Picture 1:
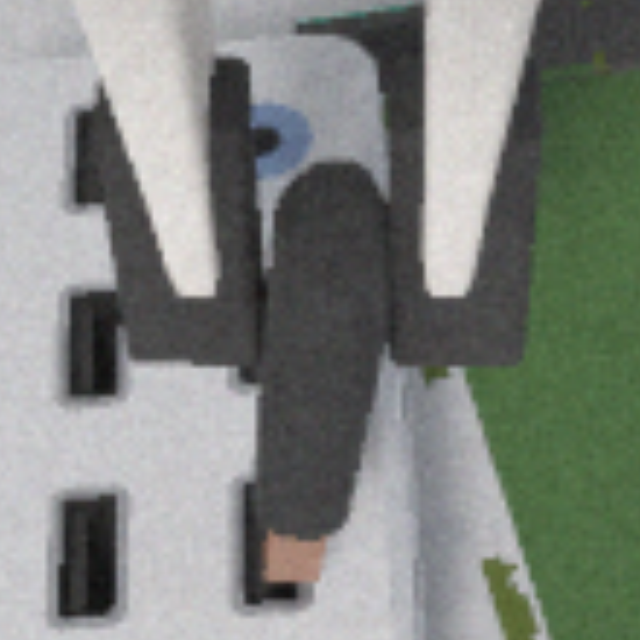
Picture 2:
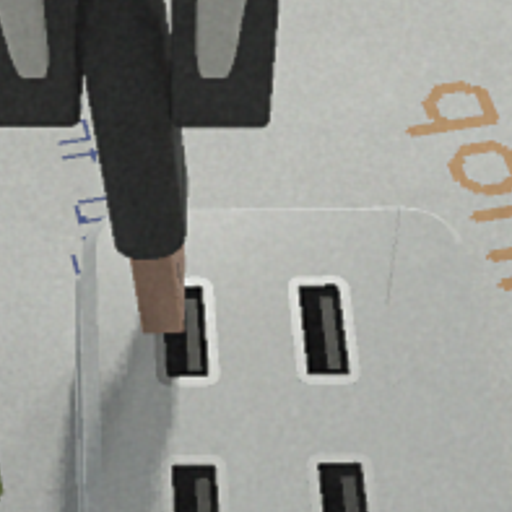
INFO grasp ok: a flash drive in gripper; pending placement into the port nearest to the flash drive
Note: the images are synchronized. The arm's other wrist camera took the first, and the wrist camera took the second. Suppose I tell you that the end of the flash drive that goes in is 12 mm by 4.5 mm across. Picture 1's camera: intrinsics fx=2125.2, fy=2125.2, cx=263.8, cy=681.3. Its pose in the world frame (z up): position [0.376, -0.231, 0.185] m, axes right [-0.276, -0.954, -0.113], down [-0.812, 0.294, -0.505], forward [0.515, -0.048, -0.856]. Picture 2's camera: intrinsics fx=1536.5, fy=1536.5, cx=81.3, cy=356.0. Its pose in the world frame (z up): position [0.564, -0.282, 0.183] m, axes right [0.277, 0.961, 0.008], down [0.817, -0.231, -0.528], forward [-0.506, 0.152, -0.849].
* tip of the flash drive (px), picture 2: [164, 295]
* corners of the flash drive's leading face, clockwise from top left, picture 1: [270, 446], [324, 449], [319, 584], [264, 581]
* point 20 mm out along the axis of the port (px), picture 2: [197, 223]
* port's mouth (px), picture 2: [185, 330]
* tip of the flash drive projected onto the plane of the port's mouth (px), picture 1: [301, 551]

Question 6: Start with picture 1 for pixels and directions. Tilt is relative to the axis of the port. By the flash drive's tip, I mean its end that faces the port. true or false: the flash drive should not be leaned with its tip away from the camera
true

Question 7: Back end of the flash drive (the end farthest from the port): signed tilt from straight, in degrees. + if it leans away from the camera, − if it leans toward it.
-13°
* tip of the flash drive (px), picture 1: [294, 514]
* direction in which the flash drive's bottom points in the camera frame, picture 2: [0.15, 0.68, 0.72]
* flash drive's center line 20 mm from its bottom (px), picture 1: [310, 405]
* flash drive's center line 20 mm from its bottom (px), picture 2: [142, 154]
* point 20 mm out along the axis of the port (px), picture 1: [241, 394]
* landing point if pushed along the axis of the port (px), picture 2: [161, 321]
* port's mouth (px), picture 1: [270, 541]

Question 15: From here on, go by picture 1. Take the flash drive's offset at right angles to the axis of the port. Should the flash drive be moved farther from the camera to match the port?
Yes

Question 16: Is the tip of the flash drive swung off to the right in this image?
No.
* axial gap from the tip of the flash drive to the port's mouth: 0.0053 m

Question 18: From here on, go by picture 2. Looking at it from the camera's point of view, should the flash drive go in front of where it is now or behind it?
front

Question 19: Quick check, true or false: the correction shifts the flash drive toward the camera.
True
